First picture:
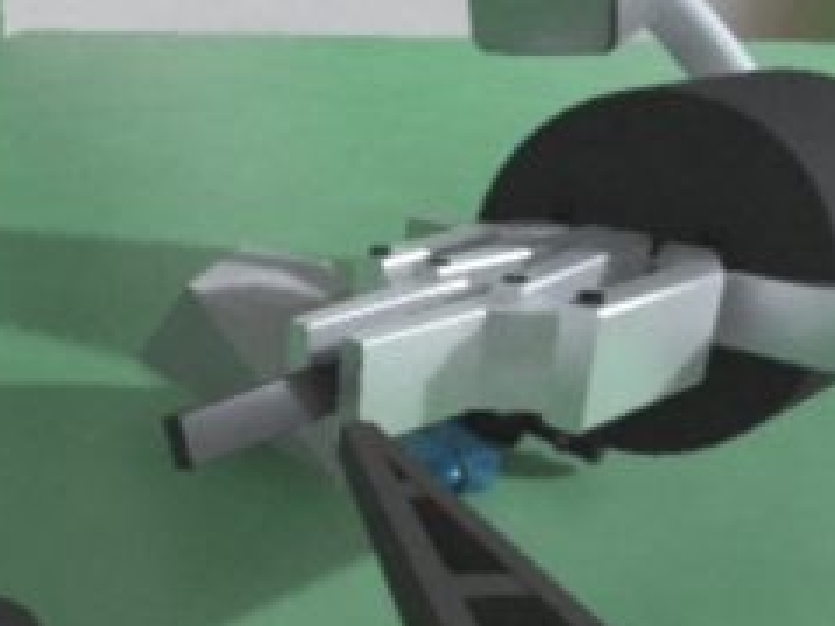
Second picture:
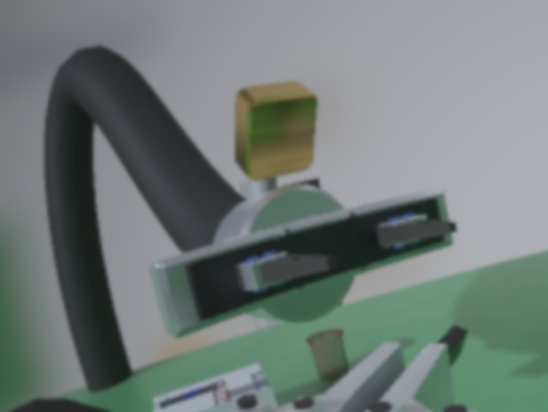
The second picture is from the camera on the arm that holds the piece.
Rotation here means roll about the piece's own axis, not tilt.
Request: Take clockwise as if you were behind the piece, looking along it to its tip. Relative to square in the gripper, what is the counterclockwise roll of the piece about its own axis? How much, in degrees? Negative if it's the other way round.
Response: -22
